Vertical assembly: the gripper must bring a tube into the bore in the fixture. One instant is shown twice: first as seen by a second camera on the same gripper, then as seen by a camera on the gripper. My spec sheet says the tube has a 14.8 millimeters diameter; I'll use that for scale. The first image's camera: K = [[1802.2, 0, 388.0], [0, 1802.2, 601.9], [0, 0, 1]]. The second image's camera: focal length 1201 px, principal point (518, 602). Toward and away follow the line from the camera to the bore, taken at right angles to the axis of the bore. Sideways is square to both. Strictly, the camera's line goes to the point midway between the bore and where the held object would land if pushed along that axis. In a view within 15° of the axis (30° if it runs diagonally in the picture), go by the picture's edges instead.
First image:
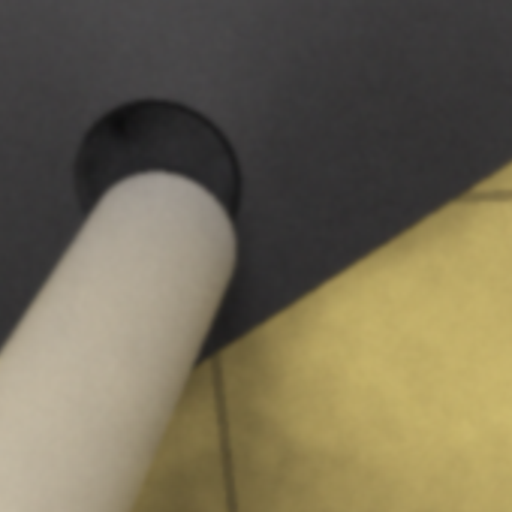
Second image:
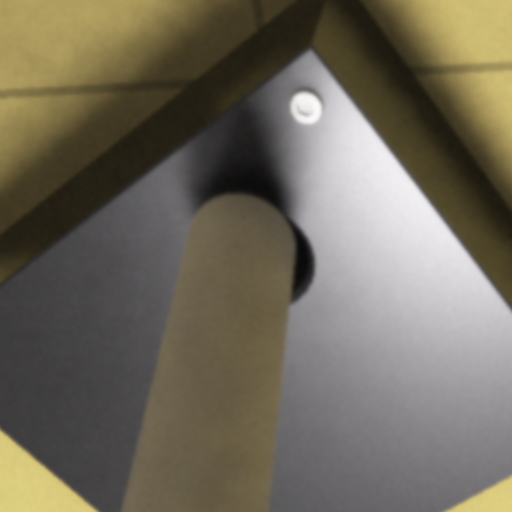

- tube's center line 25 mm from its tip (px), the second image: (225, 339)
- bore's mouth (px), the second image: (257, 259)
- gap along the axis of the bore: 4.7 mm
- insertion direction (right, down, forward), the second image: [0.00, -0.70, 0.72]
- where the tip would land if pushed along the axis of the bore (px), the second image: (247, 228)
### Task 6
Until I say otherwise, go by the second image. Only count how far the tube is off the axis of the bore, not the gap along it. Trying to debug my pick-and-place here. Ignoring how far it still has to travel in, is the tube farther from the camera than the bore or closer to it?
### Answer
Closer
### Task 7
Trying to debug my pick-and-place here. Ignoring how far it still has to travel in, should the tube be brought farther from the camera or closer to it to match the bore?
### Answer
Farther
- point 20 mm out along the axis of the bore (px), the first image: (134, 253)
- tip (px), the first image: (162, 244)
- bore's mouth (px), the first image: (158, 182)
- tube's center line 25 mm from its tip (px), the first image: (109, 343)
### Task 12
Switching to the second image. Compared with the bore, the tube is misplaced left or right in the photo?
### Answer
Left
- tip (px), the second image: (242, 243)
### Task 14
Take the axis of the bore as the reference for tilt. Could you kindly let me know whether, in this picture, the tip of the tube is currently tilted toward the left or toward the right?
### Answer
The tip is tilted toward the left.
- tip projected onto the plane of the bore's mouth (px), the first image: (167, 228)
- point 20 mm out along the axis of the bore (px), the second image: (234, 332)
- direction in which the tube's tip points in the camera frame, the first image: [0.08, -0.52, 0.85]
